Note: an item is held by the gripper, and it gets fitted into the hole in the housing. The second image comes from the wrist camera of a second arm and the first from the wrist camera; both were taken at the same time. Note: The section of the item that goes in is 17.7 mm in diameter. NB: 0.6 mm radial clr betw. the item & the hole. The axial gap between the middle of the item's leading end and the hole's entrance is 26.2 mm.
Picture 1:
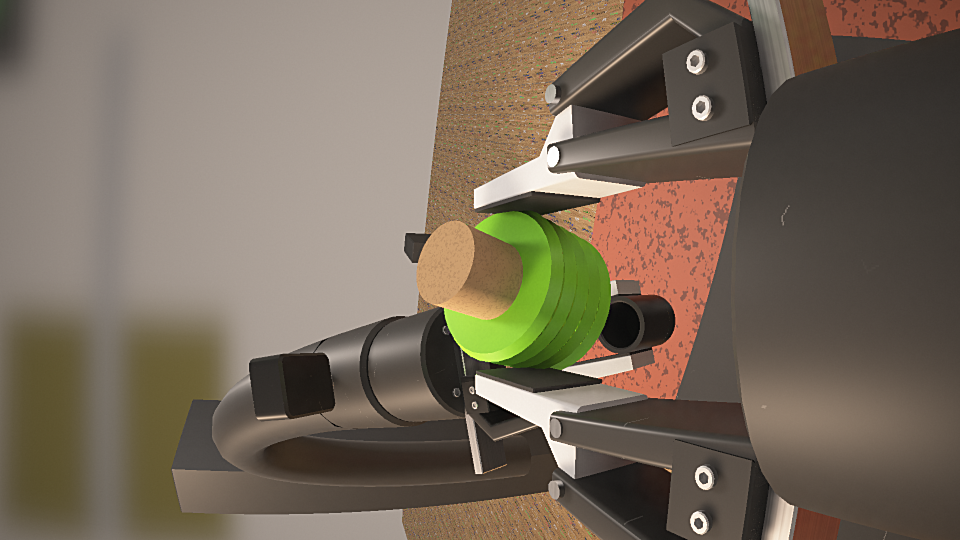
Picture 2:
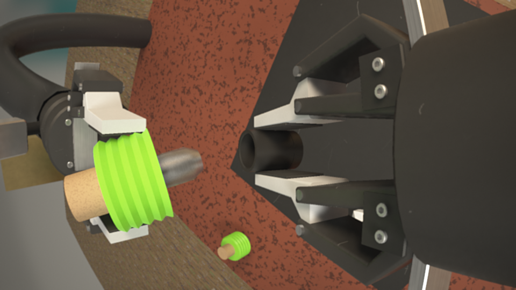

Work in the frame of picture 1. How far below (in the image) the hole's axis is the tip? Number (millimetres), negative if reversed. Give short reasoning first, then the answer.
Tip at x=588, y=316, hole at x=619, y=325
Gap along the axis ≈ 26.2 mm
Pushed straight in, it lands at x=623, y=313
Its miss has a component of 11.5 px up in the image
Scale that way ≈ 2.47 px/mm
Offset = 11.5 / 2.47 = 4.7 mm
So: -4.7
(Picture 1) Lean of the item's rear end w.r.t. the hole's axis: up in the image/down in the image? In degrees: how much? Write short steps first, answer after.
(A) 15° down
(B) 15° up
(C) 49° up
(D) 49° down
Tip at x=588, y=316
50 mm back along its center line: x=493, y=280
If it were straight, that would be at x=491, y=325
The difference has a component of 44.7 px up in the image
At about 3.44 px/mm, that's 44.7 / 3.44 = 13.0 mm
Its rear end leans asin(13.0 / 50) = 15° that way, so its tip points down in the image
So: B
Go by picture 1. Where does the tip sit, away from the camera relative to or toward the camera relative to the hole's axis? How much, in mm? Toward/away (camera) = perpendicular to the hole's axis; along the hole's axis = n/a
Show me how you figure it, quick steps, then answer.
Picture 1: tip at x=588, y=316, hole at x=619, y=325
Picture 2: tip at x=199, y=160, hole at x=246, y=150
Let g be the gap along the axis, d the offset away from picture 1's camera, and s the offset downward in picture 1
s ≈ -4.6 mm
In picture 1 it looks 10.8 mm out along the axis: 0.51 g + 0.86 d + 0.02 s = 10.8
In picture 2 it looks 24.9 mm out along the axis: 0.9 g - 0.44 d - 0.05 s = 24.9
Solving: g = 26.1 mm, d = -2.8 mm
So: 2.8 mm toward
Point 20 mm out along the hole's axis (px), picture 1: x=592, y=328
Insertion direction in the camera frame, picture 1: [0.72, 0.02, 0.70]
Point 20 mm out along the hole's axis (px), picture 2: x=212, y=151
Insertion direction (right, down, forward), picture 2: [0.88, -0.01, 0.48]
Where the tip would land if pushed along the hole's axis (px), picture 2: x=244, y=158
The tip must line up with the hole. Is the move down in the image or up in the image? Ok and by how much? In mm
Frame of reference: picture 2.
4.3 mm up
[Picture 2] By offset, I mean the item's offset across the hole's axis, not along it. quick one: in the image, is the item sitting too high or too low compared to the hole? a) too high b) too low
b
